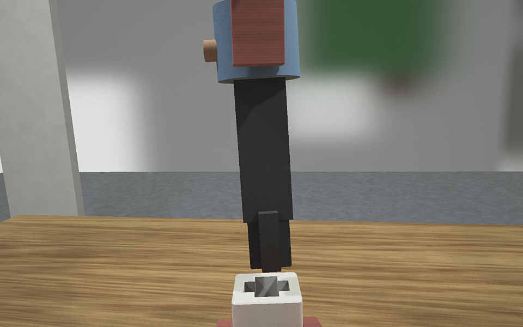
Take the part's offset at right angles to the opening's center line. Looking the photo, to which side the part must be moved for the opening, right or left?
Left
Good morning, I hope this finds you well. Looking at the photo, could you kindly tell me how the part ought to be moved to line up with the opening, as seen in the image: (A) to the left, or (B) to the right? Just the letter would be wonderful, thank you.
A
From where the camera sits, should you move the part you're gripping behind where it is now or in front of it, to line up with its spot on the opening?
Behind
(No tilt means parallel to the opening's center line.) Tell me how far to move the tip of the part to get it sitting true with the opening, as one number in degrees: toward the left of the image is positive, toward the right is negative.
1.7°
